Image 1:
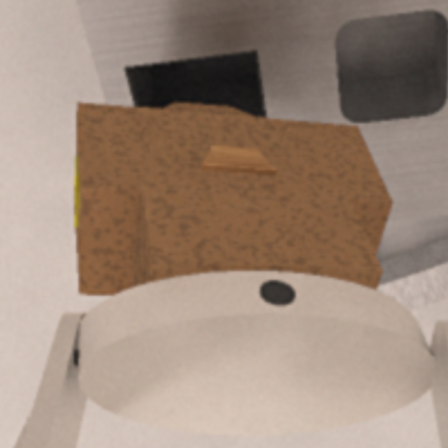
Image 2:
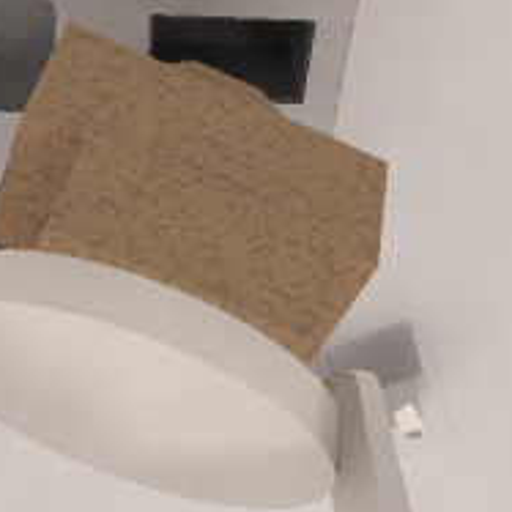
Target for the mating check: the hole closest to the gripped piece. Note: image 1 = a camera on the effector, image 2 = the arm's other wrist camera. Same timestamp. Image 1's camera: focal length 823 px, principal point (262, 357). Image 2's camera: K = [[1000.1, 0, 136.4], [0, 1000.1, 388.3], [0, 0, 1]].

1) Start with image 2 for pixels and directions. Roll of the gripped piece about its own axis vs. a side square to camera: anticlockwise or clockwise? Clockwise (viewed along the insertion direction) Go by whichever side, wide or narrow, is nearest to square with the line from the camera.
Clockwise
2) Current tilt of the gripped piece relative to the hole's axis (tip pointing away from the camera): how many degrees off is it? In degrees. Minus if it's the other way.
2
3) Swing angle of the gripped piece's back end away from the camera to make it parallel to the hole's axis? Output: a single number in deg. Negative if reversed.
2
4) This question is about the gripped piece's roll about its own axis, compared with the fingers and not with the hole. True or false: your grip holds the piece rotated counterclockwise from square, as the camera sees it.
False
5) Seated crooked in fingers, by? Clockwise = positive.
+9°
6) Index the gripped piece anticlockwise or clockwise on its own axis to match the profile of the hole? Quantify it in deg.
Anticlockwise, 18°
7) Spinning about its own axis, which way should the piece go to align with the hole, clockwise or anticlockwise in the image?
It should go anticlockwise.
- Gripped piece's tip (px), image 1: (202, 117)
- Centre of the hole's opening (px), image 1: (197, 93)
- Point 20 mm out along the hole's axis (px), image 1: (190, 135)
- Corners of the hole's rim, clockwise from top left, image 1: (128, 70), (253, 54), (262, 116), (144, 130)
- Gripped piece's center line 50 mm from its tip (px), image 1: (233, 241)
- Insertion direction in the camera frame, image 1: [0.01, -0.70, 0.71]
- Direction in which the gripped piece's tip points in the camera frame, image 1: [-0.17, -0.68, 0.71]
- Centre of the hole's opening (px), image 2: (229, 60)
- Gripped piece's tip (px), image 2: (221, 88)
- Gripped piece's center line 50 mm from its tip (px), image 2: (176, 242)
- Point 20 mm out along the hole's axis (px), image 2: (234, 112)
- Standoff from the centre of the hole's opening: 11.8 mm
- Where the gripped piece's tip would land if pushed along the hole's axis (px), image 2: (218, 59)
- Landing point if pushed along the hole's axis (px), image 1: (205, 93)
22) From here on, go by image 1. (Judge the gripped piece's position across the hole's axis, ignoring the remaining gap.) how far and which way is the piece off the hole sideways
2.0 mm right
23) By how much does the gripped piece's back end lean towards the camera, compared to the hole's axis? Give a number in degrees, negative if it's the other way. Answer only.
3
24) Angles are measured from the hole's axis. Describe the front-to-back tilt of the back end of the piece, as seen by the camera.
Leaning toward the camera
